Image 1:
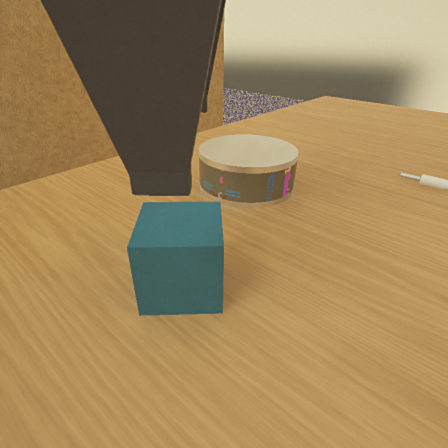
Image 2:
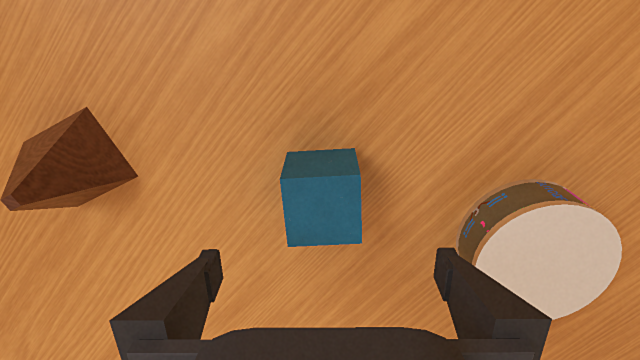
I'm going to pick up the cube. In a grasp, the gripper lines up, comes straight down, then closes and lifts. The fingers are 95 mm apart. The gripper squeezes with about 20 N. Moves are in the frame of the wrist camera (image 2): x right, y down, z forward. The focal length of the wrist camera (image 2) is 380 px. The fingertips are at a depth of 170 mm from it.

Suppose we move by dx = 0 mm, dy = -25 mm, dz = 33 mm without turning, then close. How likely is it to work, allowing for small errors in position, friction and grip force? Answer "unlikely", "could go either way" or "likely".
could go either way

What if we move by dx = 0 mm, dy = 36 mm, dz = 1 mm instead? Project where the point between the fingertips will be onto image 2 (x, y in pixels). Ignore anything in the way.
(327, 343)

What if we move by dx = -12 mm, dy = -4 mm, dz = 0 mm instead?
(300, 253)

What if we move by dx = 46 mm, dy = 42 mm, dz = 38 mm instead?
(409, 325)
